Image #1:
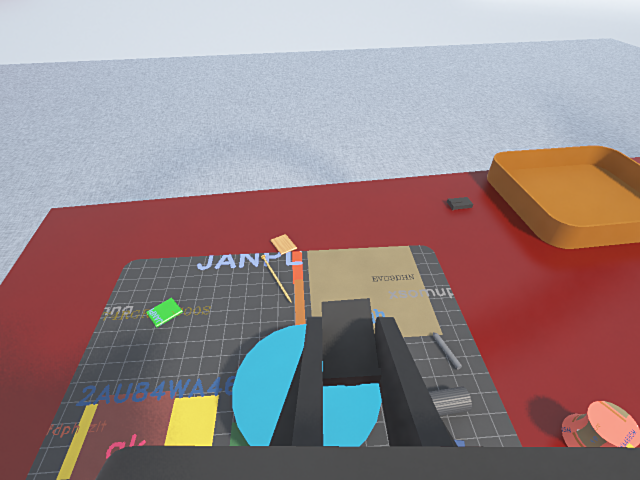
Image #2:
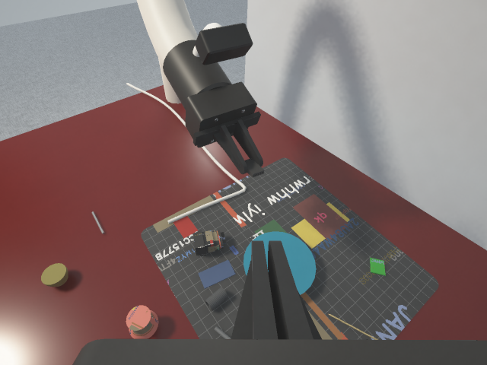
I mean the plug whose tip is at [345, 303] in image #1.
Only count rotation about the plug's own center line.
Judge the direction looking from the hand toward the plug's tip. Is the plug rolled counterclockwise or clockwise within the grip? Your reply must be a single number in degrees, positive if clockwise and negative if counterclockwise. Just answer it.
-6.8

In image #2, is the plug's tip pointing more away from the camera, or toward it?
toward

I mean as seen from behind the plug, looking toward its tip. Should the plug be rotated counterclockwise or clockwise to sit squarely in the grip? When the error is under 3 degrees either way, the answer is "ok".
clockwise
